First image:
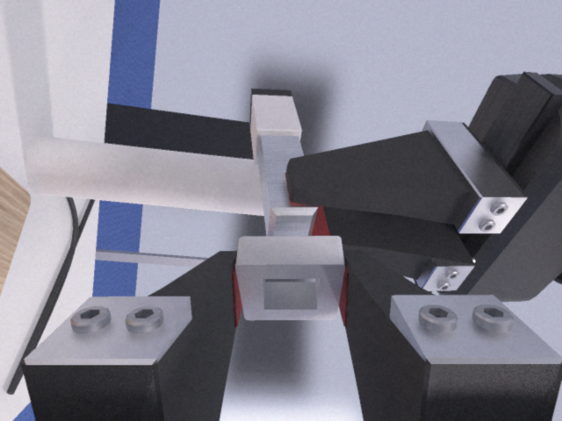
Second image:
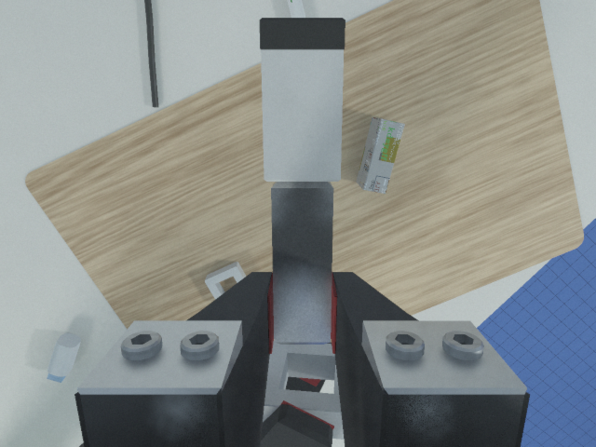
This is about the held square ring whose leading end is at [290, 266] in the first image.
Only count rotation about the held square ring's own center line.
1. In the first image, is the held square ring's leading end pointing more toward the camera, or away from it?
Away
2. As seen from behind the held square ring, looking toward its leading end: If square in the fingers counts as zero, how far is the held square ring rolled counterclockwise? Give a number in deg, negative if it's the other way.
0
